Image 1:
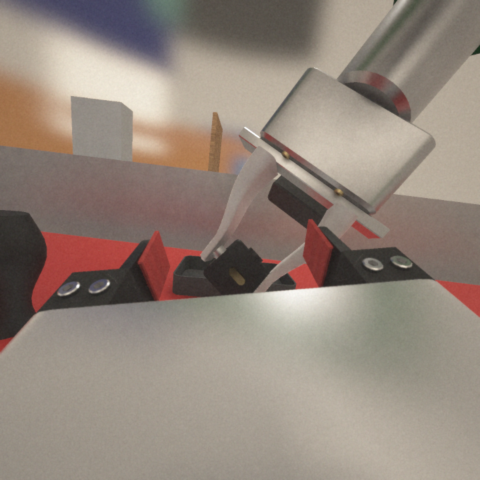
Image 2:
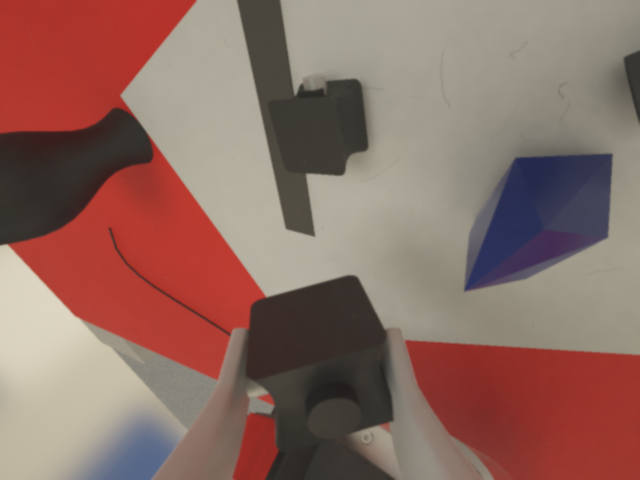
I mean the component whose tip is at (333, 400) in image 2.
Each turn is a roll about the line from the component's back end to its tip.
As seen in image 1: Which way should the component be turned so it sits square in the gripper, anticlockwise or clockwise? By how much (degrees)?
Anticlockwise, 8 deg
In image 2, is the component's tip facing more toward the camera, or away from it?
Away
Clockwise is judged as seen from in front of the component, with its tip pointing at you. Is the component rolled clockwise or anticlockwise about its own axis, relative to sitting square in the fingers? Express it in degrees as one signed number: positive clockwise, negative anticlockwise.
+8
